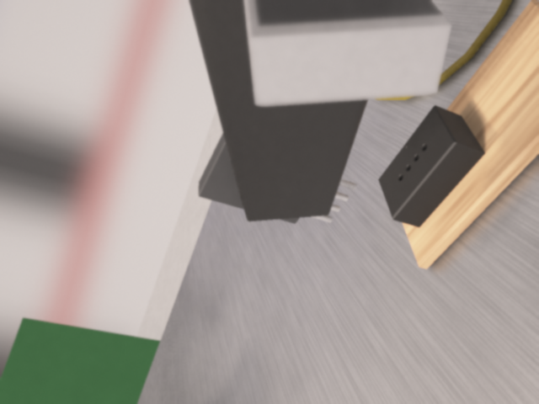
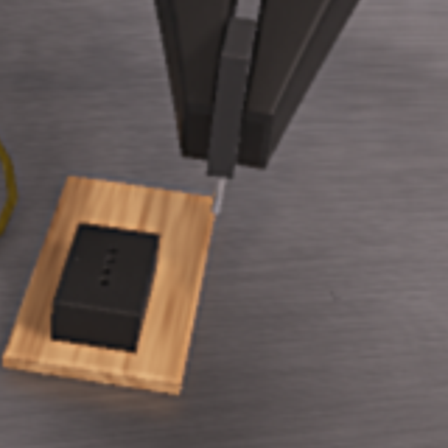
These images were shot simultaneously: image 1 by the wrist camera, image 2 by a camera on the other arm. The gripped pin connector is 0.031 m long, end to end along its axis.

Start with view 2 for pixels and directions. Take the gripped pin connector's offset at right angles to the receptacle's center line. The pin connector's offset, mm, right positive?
18.2 mm
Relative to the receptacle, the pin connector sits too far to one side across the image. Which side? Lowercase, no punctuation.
right
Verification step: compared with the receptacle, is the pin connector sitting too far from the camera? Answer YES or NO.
NO
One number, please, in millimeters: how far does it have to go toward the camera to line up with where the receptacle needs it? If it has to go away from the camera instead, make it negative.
-6.3 mm
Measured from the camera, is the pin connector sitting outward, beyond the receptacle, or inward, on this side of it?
Inward
